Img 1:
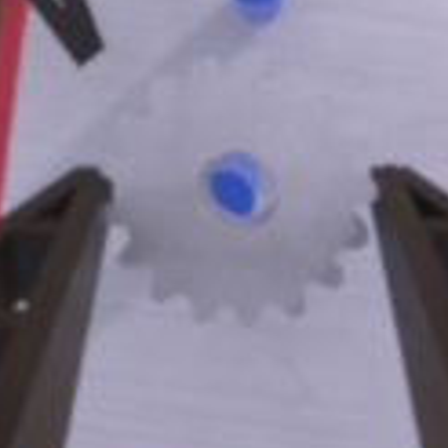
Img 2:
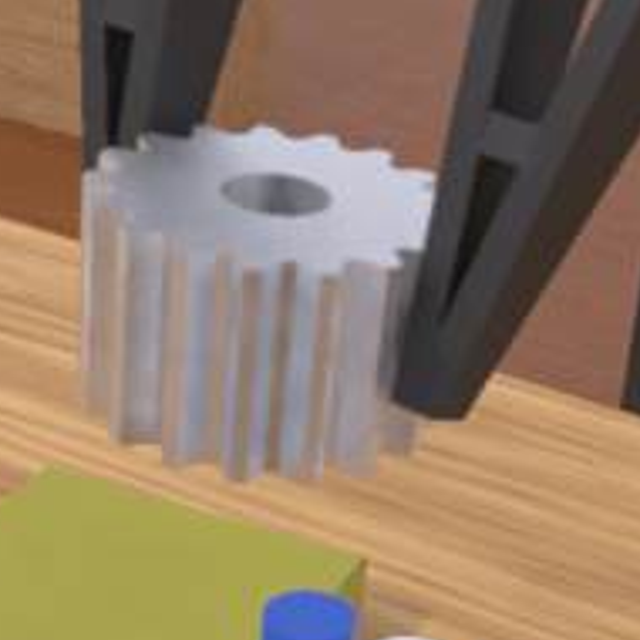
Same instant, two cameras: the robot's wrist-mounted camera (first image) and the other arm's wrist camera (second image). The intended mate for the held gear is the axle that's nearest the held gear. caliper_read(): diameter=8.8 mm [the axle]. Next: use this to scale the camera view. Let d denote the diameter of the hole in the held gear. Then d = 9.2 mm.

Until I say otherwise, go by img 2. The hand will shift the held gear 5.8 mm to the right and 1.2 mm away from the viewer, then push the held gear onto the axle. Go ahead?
Yes. It's already straight, so go ahead.
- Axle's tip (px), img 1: [224, 200]
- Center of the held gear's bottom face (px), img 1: [245, 180]
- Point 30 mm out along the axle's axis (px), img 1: [214, 223]
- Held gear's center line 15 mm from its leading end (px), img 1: [238, 189]
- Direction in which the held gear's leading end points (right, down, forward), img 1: [0.04, 0.05, 1.00]
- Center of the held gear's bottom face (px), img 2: [260, 394]
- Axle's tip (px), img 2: [309, 615]
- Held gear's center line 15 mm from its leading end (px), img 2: [273, 235]
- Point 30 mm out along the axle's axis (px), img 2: [333, 326]
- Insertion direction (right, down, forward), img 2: [-0.13, 0.86, 0.49]
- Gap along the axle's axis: 23.5 mm
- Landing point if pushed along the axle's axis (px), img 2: [246, 619]
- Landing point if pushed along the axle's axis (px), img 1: [248, 168]
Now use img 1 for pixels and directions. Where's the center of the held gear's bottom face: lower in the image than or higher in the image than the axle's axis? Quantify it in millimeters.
Higher, 4.8 mm
